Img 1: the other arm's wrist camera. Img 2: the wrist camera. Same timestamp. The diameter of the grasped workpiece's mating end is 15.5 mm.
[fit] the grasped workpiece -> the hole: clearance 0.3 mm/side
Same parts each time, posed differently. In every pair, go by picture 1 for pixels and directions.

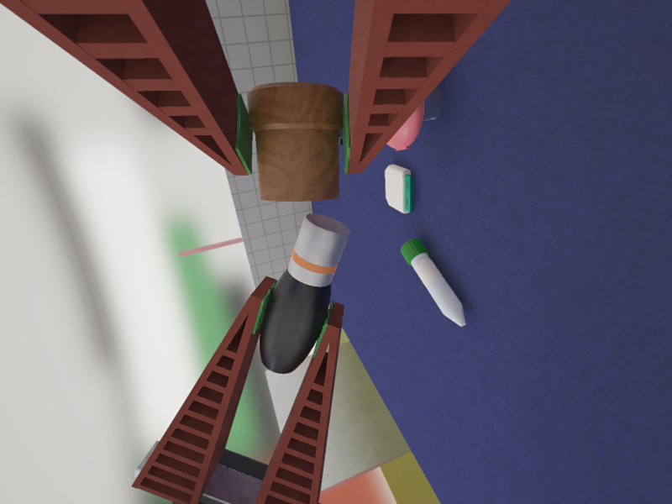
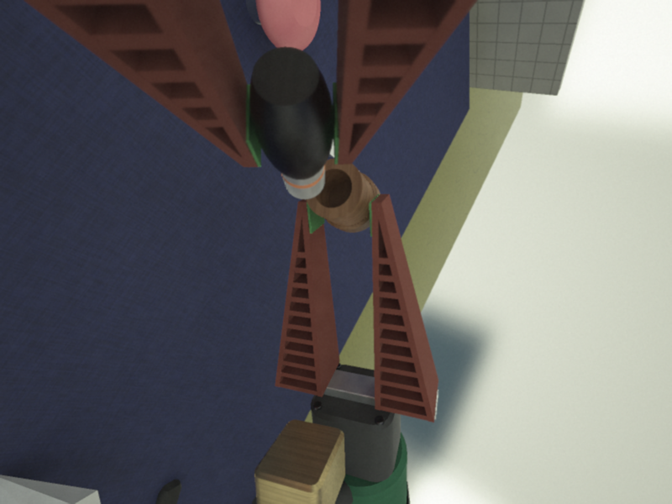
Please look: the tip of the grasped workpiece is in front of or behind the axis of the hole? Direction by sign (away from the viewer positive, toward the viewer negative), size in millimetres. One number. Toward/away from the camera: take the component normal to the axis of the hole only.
0
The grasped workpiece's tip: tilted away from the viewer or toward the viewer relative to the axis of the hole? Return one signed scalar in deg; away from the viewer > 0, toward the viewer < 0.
-8
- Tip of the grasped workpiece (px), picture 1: (328, 223)
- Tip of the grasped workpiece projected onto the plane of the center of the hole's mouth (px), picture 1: (327, 196)
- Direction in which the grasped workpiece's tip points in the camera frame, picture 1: [0.33, -0.88, -0.35]
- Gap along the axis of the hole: 8 mm

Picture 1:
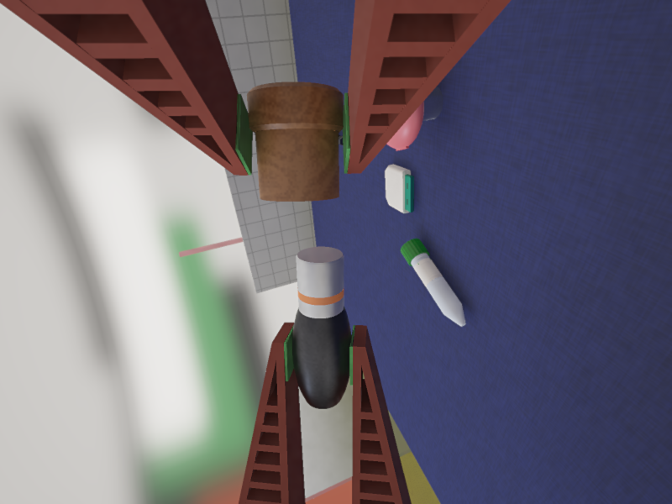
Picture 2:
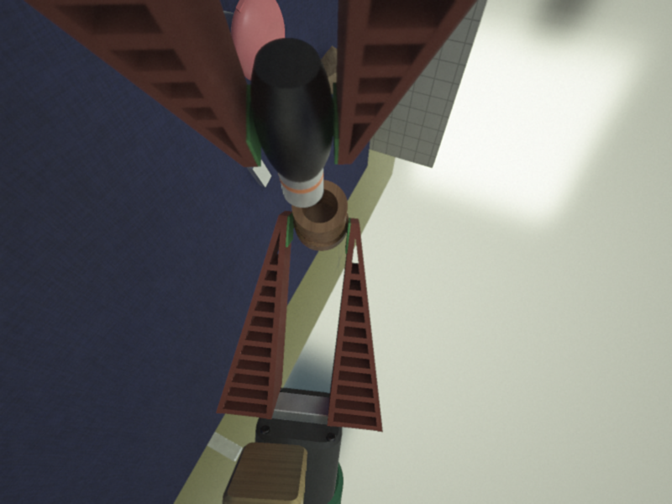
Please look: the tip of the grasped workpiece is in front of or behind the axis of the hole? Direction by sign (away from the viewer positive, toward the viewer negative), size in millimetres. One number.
-1
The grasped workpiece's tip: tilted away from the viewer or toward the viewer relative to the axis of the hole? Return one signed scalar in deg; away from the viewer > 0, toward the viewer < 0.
-6
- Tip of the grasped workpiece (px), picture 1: (319, 254)
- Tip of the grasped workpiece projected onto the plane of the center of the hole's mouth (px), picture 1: (318, 197)
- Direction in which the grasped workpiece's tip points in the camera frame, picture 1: [-0.01, -0.94, -0.35]
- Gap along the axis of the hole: 18 mm
